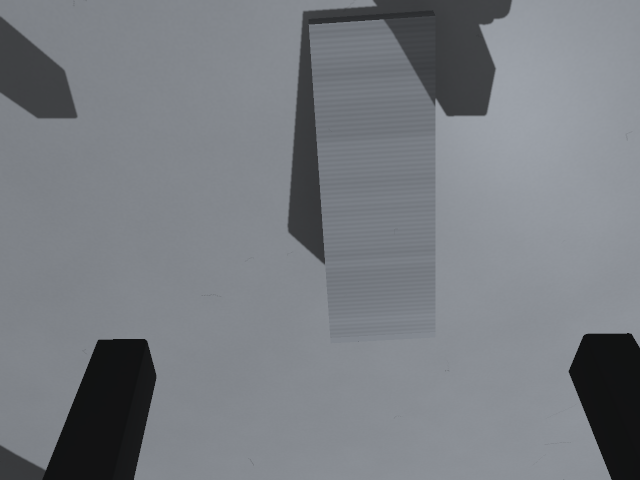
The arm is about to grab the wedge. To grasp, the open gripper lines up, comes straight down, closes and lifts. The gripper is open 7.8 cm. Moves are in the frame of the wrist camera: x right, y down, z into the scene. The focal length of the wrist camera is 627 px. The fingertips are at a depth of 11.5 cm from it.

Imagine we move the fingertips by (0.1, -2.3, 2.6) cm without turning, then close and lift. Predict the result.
It's held firmly, and lifts cleanly.
